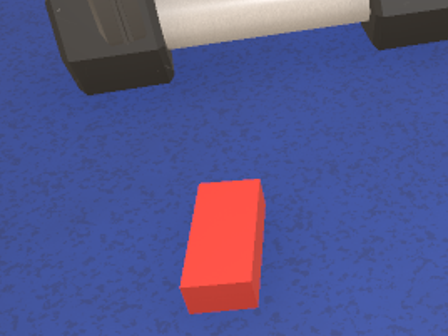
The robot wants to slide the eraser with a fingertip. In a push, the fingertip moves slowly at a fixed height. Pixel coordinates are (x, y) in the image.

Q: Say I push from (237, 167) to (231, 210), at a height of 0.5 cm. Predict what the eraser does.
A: It slides along with almost no turn.
